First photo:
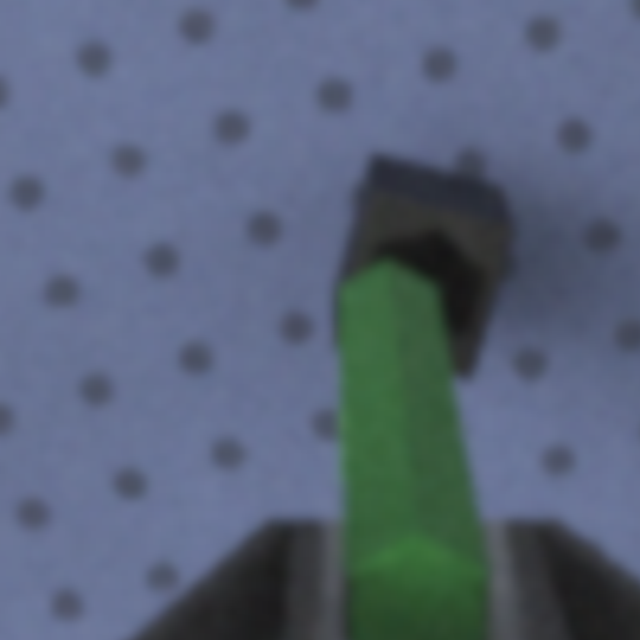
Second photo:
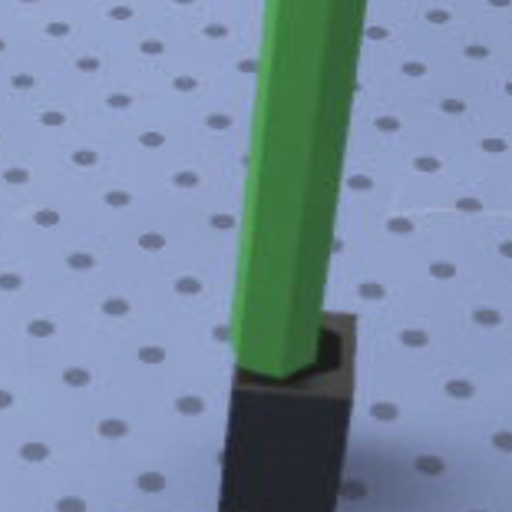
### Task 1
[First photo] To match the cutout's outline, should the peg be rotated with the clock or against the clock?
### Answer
with
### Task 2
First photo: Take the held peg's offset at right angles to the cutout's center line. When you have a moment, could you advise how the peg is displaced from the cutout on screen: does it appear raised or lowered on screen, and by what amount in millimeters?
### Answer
Lowered, 1.9 mm
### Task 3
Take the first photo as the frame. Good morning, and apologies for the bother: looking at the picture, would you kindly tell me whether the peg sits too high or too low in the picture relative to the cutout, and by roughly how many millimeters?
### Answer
Too low, by 1.9 mm
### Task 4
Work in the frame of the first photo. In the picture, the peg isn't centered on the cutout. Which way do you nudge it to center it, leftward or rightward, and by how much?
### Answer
Rightward, 3.3 mm
